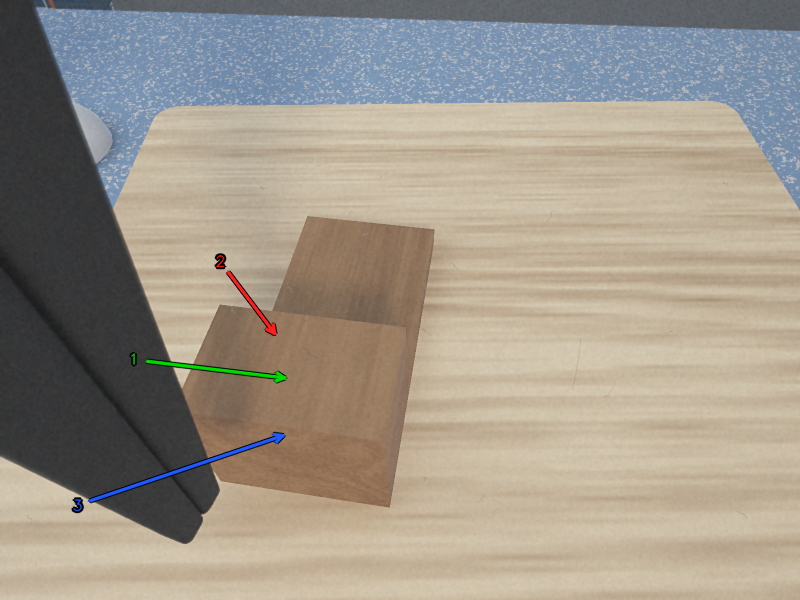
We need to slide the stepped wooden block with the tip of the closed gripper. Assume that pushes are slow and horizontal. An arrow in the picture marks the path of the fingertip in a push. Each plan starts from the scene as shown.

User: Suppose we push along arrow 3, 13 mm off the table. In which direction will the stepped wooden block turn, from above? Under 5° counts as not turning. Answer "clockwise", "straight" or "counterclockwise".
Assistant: counterclockwise

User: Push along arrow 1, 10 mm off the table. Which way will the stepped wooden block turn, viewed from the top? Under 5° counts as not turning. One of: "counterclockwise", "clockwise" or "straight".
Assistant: straight
